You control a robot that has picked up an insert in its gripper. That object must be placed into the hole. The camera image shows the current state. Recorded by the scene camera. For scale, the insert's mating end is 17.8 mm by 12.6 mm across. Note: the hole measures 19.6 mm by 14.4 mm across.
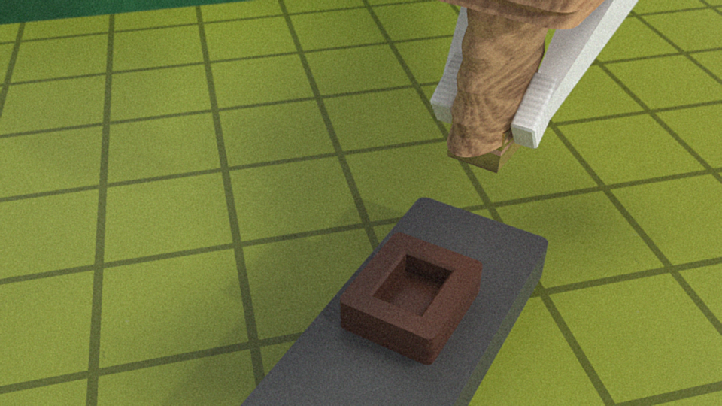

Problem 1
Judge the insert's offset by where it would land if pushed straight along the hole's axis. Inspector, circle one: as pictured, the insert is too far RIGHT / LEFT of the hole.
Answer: Right

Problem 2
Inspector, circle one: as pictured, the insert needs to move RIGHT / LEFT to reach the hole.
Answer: Left

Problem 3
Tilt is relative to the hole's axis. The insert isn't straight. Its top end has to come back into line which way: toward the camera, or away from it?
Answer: toward

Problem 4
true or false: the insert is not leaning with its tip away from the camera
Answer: true

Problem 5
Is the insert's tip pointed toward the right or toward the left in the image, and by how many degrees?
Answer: Toward the left, 3°

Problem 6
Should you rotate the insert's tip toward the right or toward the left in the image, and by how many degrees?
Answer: Toward the right, 3°

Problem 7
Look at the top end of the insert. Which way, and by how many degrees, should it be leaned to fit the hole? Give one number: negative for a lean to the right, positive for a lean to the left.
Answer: +3°
